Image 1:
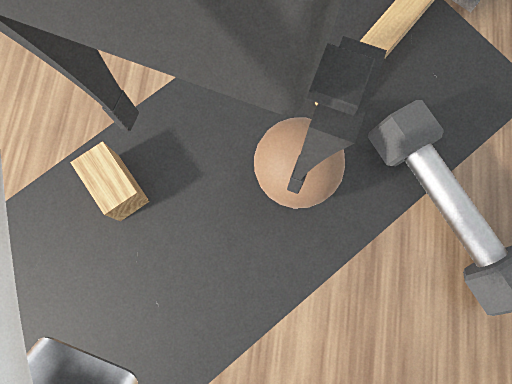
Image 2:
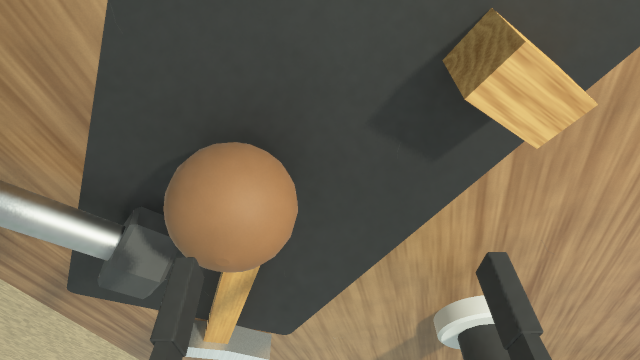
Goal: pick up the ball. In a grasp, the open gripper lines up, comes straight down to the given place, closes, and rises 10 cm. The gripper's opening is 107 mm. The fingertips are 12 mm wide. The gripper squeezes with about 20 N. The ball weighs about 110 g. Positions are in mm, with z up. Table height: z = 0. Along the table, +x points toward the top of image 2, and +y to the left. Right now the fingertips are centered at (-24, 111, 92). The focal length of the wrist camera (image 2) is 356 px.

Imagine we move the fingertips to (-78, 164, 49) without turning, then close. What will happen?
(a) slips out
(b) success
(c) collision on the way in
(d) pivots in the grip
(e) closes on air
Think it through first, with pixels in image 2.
Open fingertips: (147, 254) and (334, 250)
Their height above the table: 49 mm
Way in: clear.
The fingers overlap it by 16 mm from their tips.
They meet a corner or a slope.
That's too steep for friction to hold.
Answer: a
